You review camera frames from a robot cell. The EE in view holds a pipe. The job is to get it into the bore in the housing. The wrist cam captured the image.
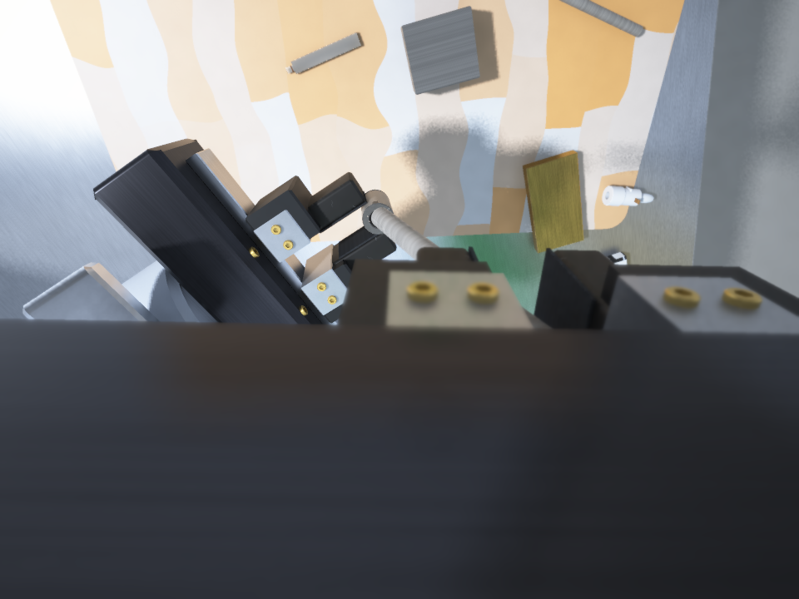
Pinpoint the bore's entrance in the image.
[378, 219]

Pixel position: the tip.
[380, 217]

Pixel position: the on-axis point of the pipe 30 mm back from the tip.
[416, 245]

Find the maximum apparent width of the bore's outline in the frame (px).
18 px

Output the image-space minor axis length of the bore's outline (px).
18 px

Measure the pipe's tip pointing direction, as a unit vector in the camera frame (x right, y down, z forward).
[-0.40, -0.43, 0.81]

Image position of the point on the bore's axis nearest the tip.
[382, 239]

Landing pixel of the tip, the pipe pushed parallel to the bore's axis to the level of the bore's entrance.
[376, 199]

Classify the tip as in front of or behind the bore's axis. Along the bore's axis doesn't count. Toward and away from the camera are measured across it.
in front

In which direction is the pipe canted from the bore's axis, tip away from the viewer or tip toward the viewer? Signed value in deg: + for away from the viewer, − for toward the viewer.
-4

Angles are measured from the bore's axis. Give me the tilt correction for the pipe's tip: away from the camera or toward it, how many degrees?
Away from the camera, 4°
